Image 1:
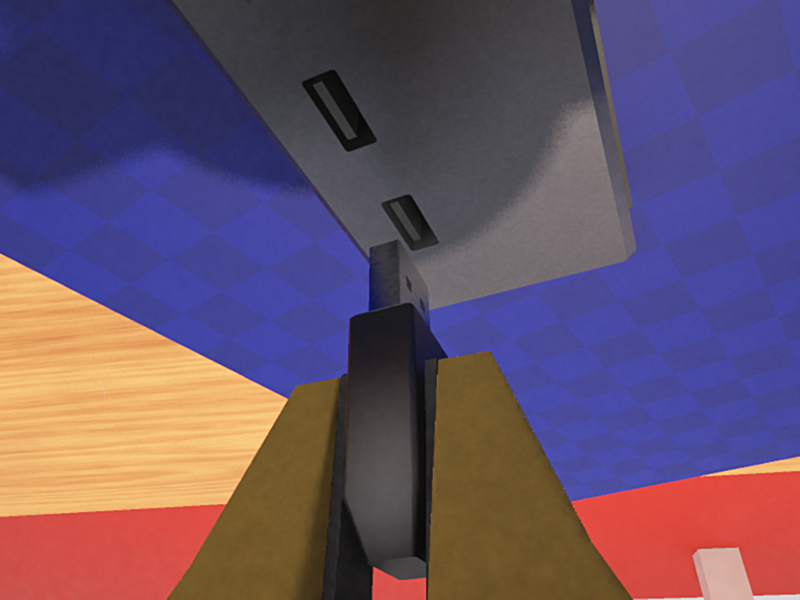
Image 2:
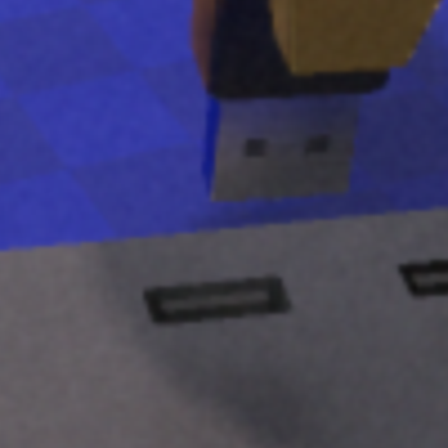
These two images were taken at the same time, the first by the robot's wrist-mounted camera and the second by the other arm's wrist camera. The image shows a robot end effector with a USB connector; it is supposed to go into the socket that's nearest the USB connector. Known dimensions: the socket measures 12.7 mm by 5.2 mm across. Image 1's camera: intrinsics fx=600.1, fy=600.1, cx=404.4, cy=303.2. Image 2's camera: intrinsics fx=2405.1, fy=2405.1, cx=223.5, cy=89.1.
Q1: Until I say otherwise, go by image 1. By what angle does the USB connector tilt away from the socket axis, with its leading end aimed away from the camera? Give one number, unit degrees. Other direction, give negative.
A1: 1
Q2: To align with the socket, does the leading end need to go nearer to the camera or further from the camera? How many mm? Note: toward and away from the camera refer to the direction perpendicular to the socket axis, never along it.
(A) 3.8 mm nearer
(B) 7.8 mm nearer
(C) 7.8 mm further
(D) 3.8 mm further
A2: D
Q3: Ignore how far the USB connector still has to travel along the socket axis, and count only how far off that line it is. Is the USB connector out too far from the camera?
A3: No
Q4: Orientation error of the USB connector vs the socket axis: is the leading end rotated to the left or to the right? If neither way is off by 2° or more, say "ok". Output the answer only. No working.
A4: ok
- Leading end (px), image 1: (400, 267)
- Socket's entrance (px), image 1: (411, 224)
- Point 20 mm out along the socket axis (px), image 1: (411, 327)
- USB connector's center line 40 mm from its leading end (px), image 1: (406, 558)
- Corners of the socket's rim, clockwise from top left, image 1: (379, 203), (410, 193), (440, 243), (411, 251)
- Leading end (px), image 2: (274, 184)
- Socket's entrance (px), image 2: (217, 300)
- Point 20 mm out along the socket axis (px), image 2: (233, 112)
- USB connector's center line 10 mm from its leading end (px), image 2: (285, 88)
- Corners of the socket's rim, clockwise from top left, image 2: (140, 289), (279, 275), (295, 311), (153, 326)
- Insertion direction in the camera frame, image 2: [-0.07, 0.83, 0.55]
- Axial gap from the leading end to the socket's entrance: 12.1 mm
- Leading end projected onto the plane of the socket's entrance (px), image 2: (263, 295)
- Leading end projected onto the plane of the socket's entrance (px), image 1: (400, 207)
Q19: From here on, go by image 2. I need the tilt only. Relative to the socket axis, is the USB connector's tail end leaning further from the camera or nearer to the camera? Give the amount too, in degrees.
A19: Nearer, 1°
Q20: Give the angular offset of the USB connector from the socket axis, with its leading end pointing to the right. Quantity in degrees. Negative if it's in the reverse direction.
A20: -1
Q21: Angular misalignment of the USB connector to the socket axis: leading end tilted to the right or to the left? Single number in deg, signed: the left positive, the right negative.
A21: 1
